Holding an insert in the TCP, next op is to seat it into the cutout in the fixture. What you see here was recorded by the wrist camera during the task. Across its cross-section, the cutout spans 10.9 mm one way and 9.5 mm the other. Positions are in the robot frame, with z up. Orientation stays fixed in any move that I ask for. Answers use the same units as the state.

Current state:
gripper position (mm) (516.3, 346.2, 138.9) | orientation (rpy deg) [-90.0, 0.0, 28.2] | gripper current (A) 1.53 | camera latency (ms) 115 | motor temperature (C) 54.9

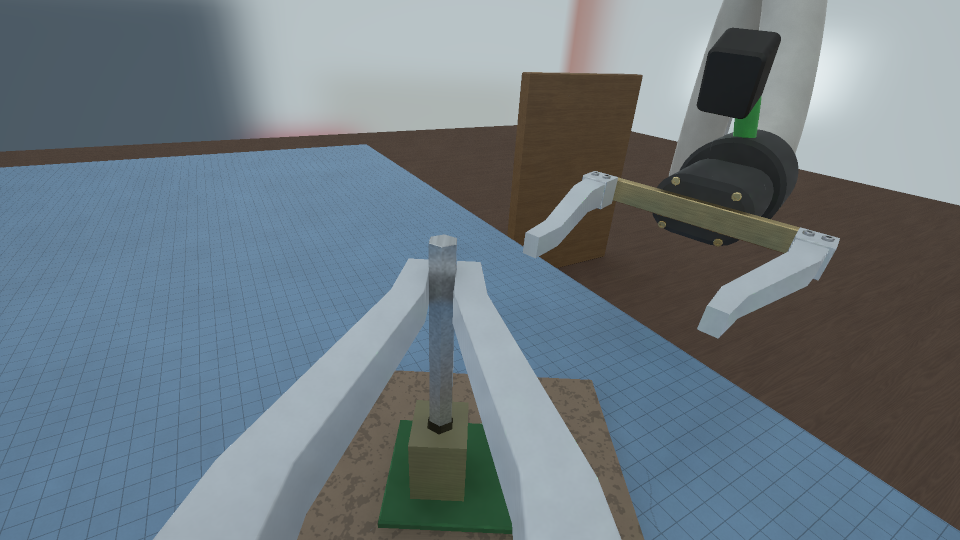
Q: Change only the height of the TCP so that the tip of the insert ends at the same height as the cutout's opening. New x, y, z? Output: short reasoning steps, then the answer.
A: Now at (516.3, 346.2, 138.9)
Move by (0.0, 0.0, -1.3)
x: 516.3 + 0.0 = 516.3
y: 346.2 + 0.0 = 346.2
z: 138.9 - 1.3 = 137.6
Answer: (516.3, 346.2, 137.6)

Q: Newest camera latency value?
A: 115 ms
